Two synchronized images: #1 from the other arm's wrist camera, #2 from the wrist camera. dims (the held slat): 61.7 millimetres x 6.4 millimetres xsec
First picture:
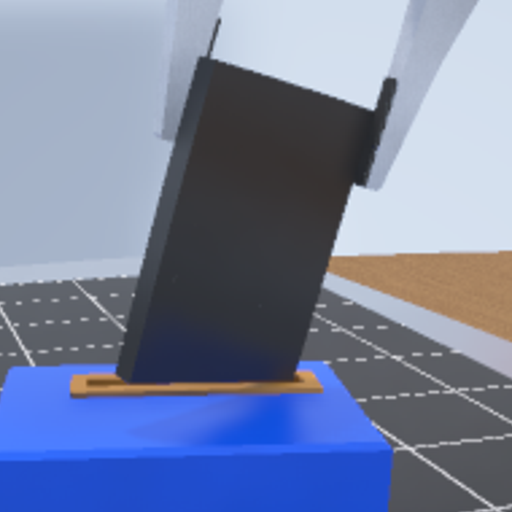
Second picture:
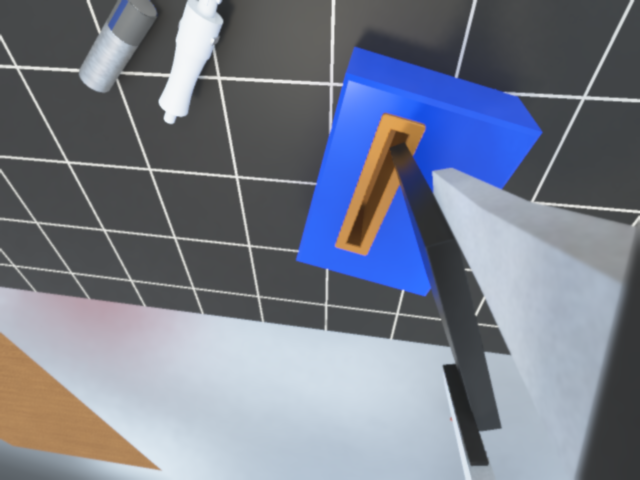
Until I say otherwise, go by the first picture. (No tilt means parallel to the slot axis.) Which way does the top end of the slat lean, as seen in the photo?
Right
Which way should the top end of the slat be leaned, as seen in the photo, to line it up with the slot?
Left
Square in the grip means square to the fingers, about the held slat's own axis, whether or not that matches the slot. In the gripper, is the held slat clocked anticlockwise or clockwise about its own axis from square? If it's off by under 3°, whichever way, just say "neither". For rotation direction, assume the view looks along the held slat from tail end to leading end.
Anticlockwise
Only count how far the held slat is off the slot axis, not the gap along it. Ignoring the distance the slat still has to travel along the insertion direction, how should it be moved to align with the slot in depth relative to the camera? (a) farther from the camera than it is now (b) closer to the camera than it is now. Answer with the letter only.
a
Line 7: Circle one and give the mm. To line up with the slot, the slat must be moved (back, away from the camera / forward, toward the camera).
Back, away from the camera, 18.5 mm
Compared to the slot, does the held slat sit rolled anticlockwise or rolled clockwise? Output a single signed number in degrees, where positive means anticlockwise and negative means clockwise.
36
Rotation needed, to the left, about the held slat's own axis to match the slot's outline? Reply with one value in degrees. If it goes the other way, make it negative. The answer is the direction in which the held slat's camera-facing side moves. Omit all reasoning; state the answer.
36
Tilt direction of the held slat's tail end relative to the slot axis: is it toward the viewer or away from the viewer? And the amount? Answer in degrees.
0°
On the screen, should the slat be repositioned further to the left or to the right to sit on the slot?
It should be repositioned further to the left.
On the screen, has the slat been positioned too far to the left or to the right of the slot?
It has been positioned too far to the right.
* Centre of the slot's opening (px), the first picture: x=195, y=379
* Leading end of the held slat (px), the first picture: x=210, y=378
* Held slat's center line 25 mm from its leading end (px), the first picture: x=234, y=290
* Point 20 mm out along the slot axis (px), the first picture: x=196, y=312
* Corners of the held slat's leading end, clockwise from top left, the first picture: x=114, y=375, x=278, y=373, x=293, y=381, x=129, y=384
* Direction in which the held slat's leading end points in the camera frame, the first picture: [-0.28, 0.90, 0.33]
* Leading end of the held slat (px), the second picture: x=416, y=212
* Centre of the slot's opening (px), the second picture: x=373, y=196
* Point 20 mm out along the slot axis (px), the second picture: x=371, y=224
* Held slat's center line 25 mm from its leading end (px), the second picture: x=426, y=239
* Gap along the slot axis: 6.2 mm
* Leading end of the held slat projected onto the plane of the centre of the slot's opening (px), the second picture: x=415, y=204
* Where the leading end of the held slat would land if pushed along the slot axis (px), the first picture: x=210, y=399
